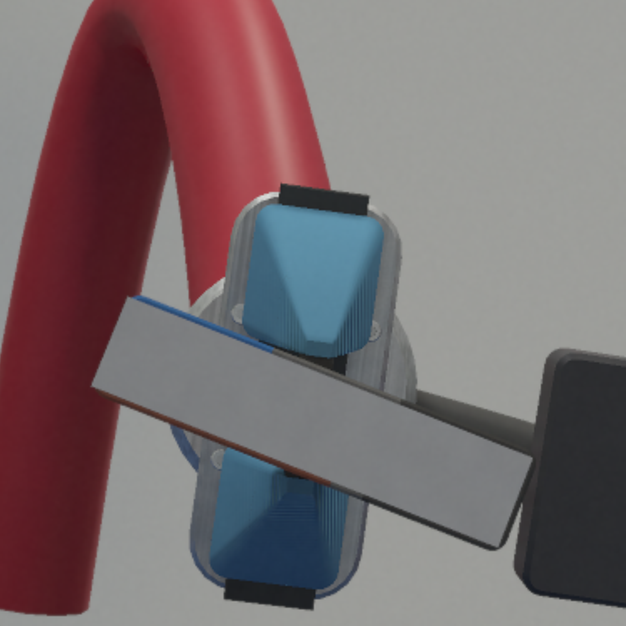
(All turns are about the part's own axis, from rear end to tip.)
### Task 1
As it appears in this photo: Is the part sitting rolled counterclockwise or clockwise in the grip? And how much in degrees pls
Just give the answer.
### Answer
clockwise, 14°
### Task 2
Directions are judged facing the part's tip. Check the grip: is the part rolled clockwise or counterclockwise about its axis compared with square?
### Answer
clockwise
